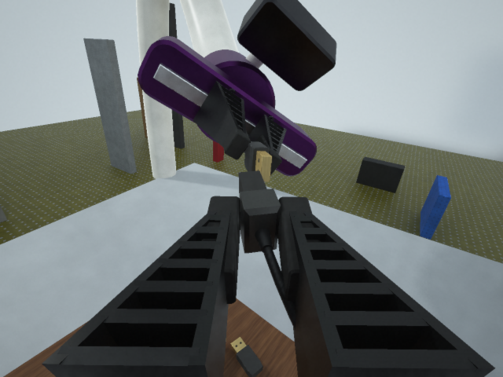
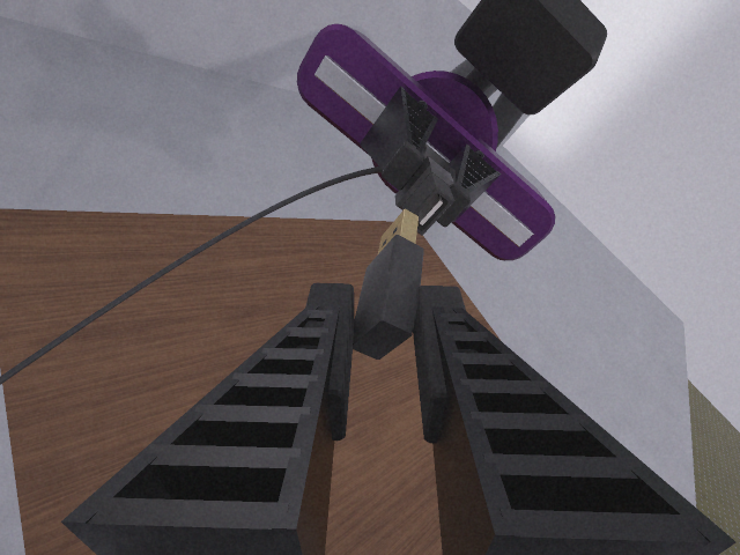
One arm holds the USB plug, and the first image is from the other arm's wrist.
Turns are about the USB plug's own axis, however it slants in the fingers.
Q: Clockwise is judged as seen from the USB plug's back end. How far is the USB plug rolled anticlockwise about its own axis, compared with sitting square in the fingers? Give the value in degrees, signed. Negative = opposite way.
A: -28
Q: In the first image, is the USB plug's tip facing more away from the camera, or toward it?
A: toward
